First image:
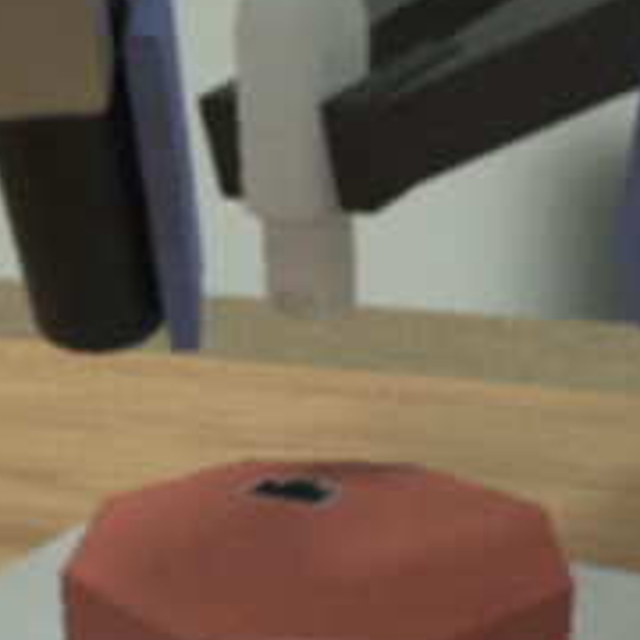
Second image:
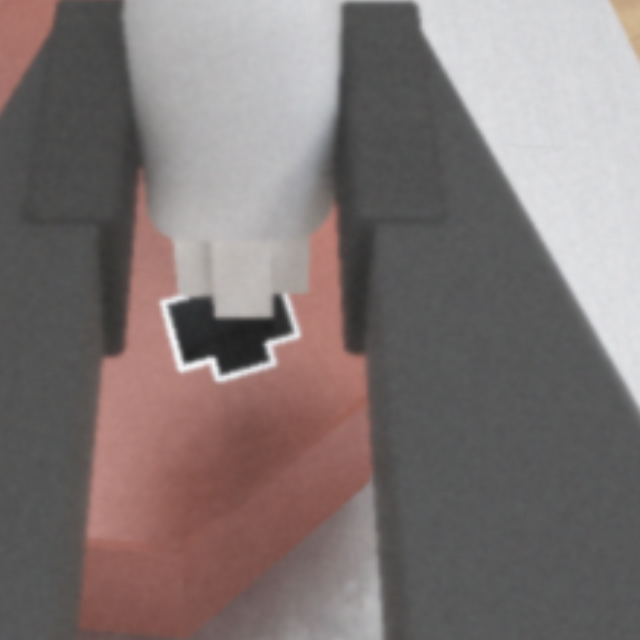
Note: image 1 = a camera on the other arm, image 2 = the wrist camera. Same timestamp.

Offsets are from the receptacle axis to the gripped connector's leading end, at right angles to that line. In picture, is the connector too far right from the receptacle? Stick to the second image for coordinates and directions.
Yes

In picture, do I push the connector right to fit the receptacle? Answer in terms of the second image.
No

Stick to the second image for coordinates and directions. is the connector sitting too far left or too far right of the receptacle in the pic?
too far right

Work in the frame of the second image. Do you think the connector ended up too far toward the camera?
Yes

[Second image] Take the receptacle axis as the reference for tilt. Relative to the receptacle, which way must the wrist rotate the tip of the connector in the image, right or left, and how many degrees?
Left, 2 degrees

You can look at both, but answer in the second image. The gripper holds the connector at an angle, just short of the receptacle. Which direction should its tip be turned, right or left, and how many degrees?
Left, 2 degrees

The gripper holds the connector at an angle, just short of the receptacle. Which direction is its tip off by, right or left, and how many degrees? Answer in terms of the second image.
Right, 2 degrees

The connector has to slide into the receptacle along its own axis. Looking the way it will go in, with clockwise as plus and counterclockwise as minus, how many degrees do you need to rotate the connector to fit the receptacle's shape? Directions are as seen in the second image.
-16°

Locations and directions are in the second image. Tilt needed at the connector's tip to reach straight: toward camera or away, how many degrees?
Away, 5°

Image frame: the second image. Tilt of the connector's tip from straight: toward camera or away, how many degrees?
Toward, 5°
